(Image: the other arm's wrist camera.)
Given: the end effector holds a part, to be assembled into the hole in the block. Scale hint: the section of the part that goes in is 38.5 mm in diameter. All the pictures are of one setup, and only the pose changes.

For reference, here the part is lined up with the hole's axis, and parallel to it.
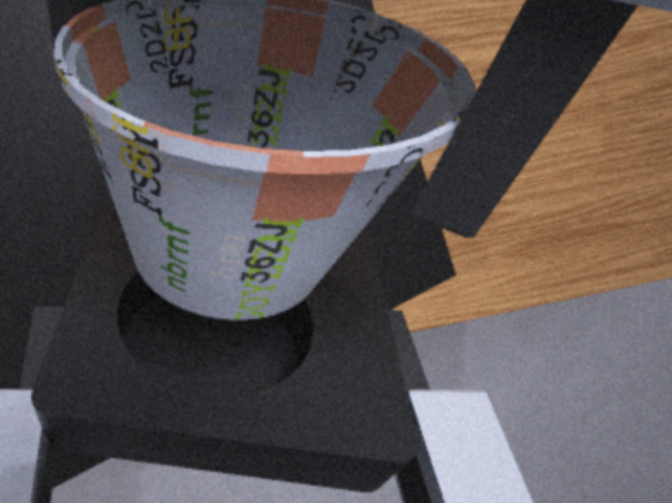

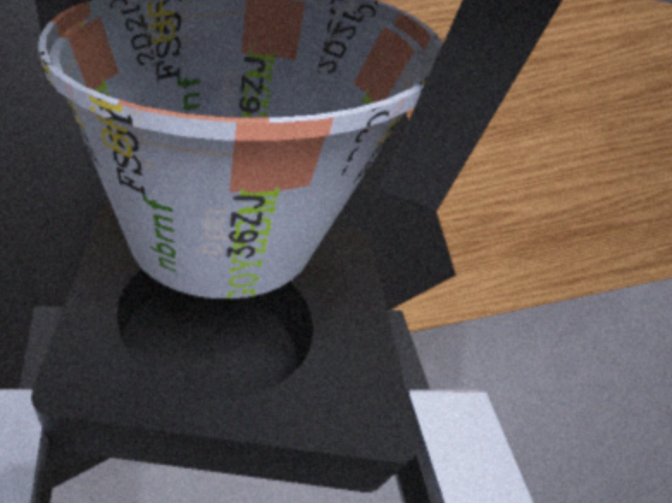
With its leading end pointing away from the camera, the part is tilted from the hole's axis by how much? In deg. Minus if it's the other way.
0

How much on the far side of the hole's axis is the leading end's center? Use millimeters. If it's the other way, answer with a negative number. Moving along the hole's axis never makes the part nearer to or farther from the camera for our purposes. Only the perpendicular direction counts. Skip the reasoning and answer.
4.2

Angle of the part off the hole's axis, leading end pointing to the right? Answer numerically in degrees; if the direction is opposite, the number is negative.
3

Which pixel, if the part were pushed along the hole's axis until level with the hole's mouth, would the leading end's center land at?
x=209, y=299

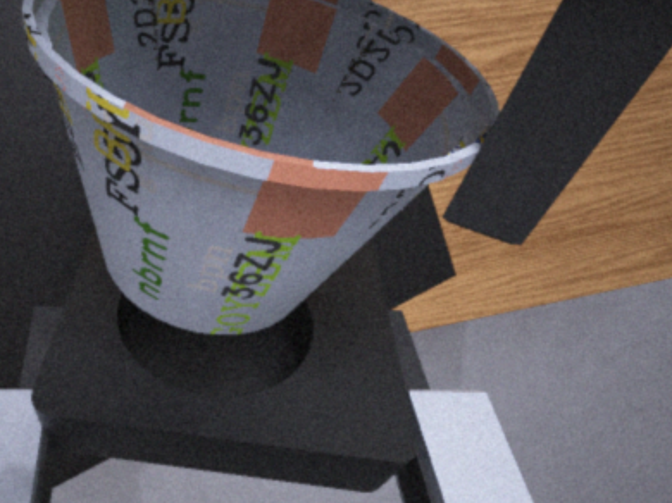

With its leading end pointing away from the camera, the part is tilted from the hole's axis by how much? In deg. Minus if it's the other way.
1

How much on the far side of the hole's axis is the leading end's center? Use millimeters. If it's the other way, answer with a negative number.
-7.6

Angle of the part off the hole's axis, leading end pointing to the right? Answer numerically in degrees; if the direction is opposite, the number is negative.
-6

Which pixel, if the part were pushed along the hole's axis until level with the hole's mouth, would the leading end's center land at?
x=195, y=334

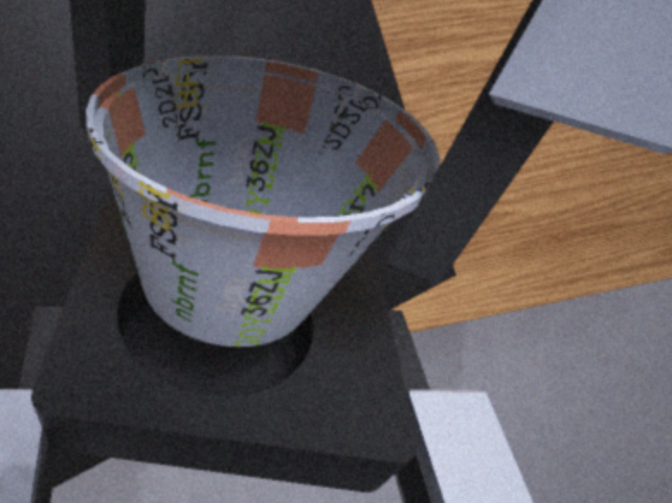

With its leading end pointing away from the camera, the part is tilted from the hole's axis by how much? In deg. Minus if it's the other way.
-2

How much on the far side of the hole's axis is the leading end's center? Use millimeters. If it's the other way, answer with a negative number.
2.7

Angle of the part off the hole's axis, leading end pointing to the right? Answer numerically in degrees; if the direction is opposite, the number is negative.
-1

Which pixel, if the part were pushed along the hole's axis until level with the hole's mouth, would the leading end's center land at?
x=221, y=306

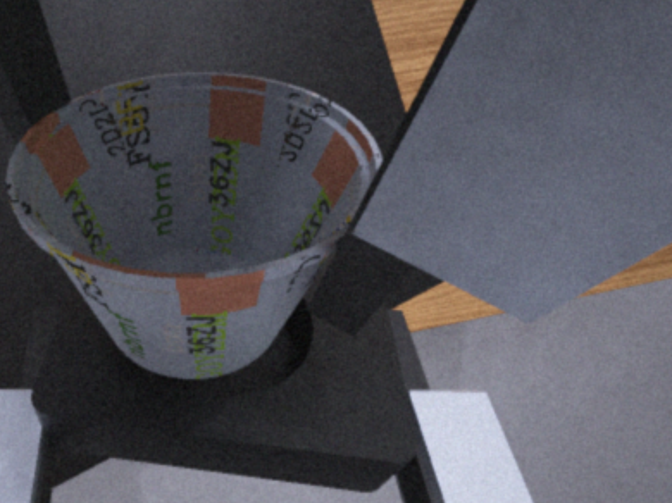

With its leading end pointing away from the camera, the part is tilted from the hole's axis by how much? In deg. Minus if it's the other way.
1

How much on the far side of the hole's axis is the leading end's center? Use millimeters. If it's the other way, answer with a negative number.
-5.1

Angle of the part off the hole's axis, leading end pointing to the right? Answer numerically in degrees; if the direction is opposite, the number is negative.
5

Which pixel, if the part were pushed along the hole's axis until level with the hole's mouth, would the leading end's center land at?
x=190, y=325

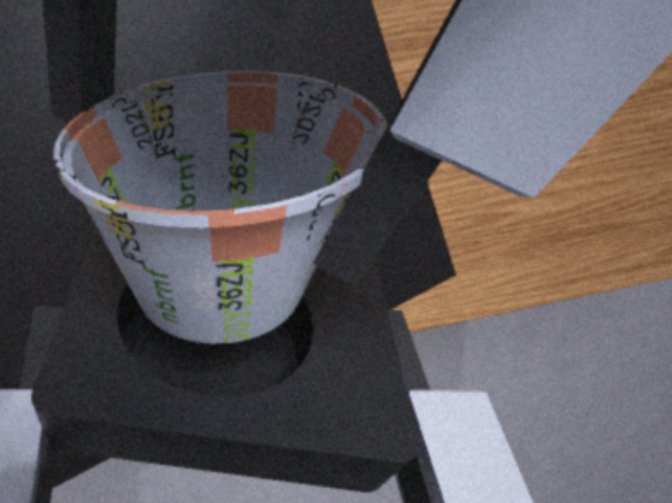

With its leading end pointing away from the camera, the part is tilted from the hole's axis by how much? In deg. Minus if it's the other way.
-3

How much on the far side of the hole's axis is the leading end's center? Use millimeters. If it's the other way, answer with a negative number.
5.0

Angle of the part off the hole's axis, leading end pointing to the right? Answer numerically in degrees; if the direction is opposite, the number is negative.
8

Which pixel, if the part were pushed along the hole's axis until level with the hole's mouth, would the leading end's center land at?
x=215, y=298

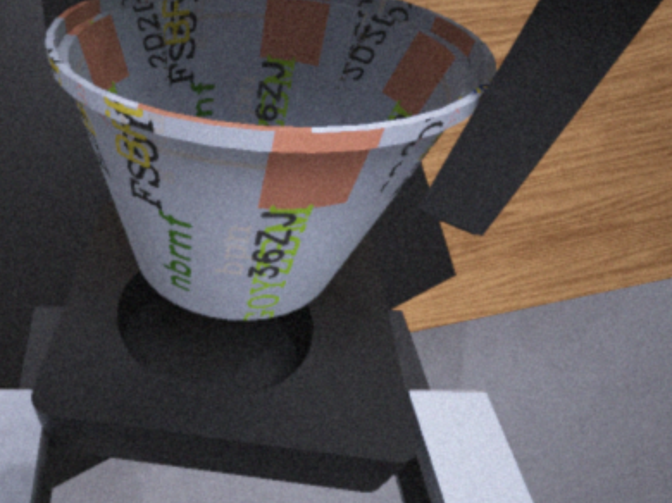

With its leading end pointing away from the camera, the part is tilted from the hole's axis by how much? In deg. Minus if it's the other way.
-1

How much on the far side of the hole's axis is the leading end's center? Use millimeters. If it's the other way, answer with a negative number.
-2.7

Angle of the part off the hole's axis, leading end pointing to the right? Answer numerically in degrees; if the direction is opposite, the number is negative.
2

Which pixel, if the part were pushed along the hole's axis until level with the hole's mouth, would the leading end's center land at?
x=219, y=322

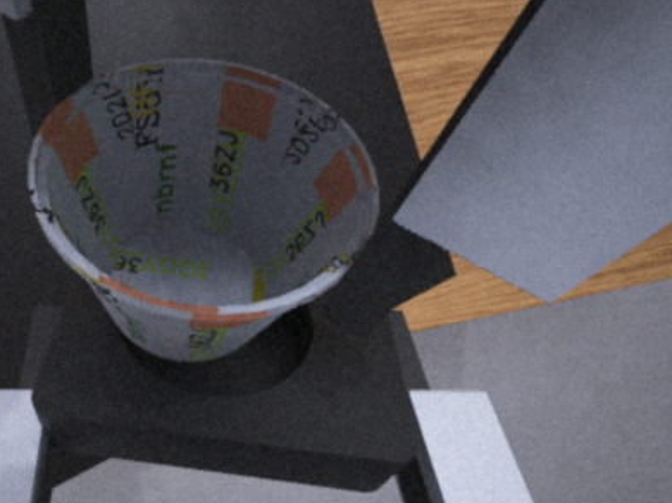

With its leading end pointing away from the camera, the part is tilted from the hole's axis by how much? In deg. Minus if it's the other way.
11

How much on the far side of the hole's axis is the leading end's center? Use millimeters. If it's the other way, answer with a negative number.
3.1

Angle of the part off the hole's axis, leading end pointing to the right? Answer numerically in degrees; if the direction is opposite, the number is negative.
-2

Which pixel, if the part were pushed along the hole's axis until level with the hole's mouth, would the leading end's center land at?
x=186, y=300
